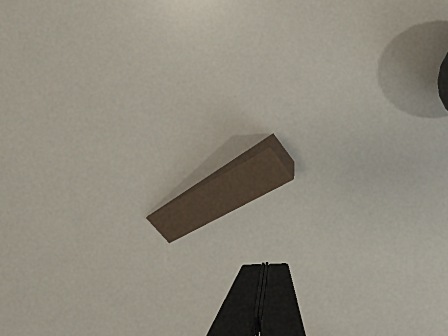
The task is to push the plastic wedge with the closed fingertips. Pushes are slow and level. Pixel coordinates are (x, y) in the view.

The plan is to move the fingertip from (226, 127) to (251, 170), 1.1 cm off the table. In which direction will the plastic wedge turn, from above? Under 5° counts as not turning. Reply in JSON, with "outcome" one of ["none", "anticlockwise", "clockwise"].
{"outcome": "clockwise"}
